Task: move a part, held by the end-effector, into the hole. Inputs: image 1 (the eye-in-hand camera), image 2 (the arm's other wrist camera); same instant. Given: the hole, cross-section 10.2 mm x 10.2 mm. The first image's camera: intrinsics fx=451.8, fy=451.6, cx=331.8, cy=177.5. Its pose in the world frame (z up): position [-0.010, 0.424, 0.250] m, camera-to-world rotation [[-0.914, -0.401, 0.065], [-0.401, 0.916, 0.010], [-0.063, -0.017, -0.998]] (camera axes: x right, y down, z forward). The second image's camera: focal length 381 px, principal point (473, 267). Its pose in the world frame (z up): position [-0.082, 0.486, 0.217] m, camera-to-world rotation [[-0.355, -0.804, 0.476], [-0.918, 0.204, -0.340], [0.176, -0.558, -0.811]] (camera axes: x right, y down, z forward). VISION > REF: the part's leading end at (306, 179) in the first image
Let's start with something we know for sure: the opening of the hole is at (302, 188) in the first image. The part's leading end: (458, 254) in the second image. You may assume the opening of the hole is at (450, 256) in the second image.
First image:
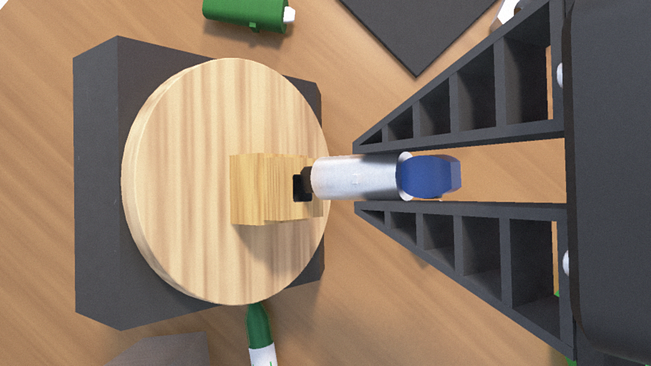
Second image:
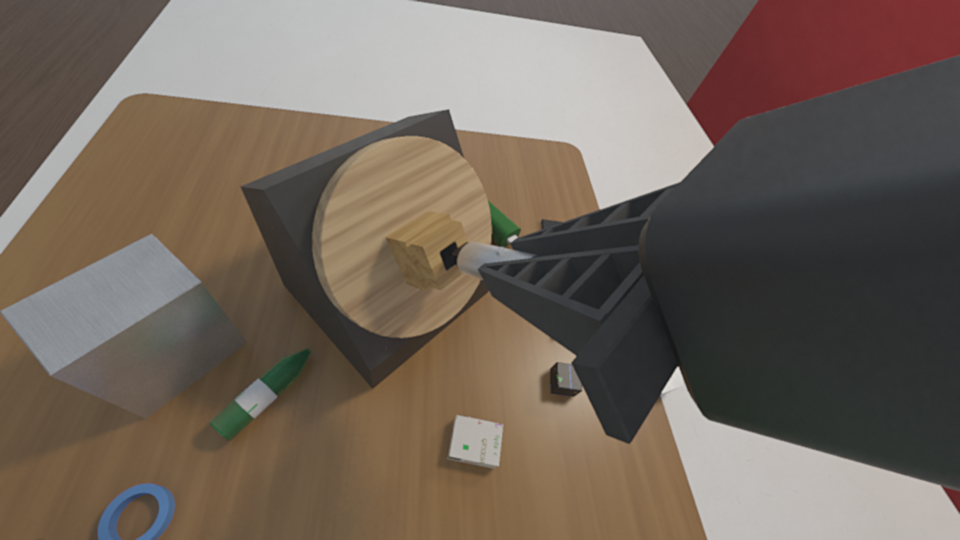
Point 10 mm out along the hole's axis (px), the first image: (321, 187)
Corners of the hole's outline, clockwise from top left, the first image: (293, 174), (311, 175), (311, 200), (293, 201)
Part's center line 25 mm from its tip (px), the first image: (357, 177)
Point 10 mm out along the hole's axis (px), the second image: (464, 259)
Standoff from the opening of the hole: 1 mm
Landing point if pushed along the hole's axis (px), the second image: (457, 254)
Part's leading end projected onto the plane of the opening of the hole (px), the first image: (304, 179)

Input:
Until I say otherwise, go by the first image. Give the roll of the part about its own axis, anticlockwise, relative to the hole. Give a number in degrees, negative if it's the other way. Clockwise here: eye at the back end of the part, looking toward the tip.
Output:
4.1

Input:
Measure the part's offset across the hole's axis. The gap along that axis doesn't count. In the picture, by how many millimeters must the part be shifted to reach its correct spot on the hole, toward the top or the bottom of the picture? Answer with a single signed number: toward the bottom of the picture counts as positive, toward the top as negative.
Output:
+4 mm

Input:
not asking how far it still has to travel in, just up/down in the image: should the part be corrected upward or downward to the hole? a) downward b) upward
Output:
a

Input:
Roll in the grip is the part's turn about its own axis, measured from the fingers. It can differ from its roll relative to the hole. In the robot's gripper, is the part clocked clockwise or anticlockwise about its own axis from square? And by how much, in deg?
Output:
3.2° anticlockwise

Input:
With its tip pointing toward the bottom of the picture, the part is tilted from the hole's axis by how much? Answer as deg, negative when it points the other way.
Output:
-0.3
